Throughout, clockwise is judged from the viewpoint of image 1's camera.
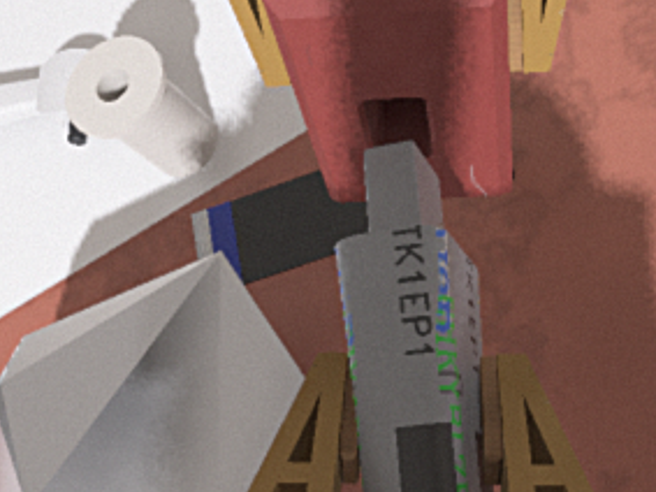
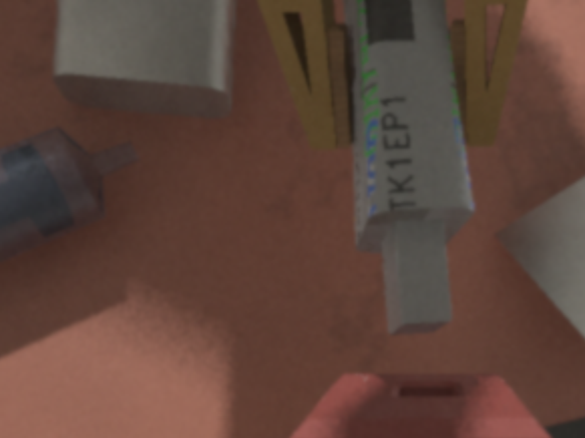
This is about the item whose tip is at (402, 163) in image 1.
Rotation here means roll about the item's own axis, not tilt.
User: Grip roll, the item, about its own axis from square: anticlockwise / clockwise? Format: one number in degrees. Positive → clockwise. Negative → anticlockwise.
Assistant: -15.3
